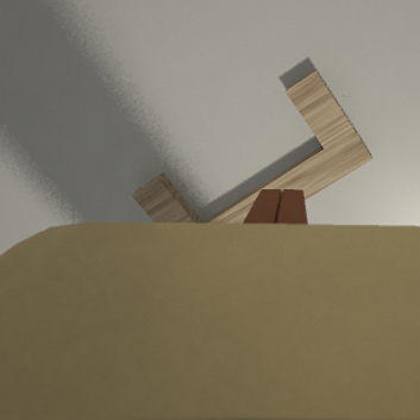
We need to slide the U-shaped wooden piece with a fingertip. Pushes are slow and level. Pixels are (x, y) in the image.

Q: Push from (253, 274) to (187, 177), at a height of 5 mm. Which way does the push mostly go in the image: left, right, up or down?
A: up

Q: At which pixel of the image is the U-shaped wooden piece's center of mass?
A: (259, 185)

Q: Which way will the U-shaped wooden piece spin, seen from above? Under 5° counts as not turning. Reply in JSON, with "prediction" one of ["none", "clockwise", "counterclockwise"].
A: {"prediction": "clockwise"}
